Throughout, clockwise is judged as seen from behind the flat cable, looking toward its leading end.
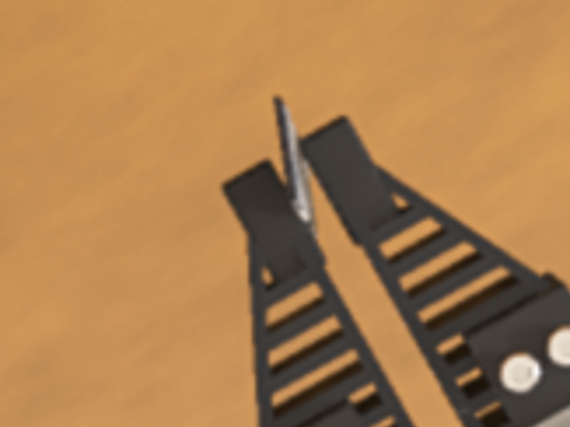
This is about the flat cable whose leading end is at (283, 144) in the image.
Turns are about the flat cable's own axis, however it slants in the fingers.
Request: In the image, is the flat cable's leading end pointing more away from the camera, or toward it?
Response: toward

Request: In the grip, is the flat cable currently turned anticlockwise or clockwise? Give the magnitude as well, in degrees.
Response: 20° anticlockwise

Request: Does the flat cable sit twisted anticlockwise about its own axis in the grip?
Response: yes
